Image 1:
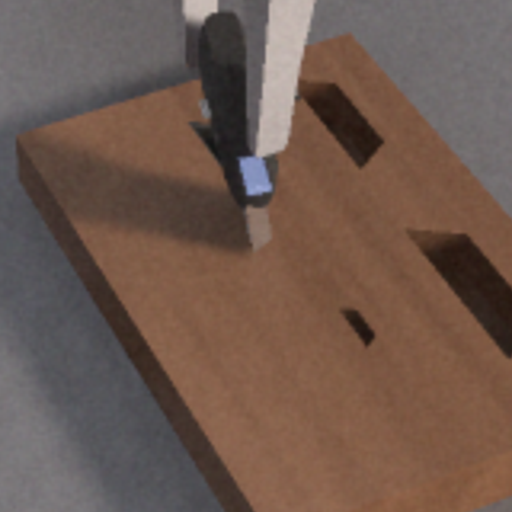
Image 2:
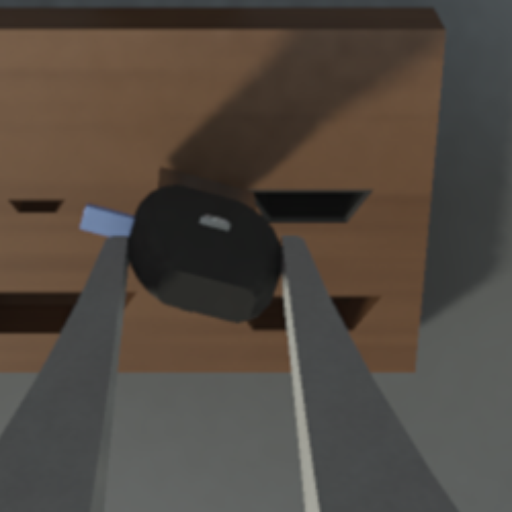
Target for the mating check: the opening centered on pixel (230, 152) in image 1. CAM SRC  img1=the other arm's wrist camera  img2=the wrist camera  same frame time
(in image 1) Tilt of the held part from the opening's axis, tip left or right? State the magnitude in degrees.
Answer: Right, 7.2°

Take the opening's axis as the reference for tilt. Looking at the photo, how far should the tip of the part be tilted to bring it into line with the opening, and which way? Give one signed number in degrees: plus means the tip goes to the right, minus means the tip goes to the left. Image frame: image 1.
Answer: -7.2°

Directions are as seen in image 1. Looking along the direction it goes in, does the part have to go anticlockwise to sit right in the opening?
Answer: Yes

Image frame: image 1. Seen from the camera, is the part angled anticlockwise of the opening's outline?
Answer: No

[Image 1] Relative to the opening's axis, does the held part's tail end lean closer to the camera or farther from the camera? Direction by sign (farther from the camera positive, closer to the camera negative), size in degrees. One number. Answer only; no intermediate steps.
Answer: -3.1

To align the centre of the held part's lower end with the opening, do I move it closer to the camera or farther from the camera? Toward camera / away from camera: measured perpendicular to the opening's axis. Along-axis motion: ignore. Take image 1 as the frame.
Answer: Farther

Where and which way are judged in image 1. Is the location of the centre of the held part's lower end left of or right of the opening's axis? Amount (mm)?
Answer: Right, 3.2 mm

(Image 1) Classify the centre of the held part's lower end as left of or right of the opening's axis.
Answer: Right
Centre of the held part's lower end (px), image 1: (255, 218)
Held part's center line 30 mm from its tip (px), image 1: (225, 39)
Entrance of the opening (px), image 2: (308, 206)
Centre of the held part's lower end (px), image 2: (203, 187)
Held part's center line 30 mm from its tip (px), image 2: (206, 295)
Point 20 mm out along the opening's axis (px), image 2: (323, 296)
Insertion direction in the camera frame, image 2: [0.00, -0.40, 0.92]
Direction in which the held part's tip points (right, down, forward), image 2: [-0.01, -0.27, 0.96]
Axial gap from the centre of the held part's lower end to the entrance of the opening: 0.8 mm
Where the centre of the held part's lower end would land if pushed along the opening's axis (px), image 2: (203, 184)
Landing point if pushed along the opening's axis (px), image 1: (255, 222)
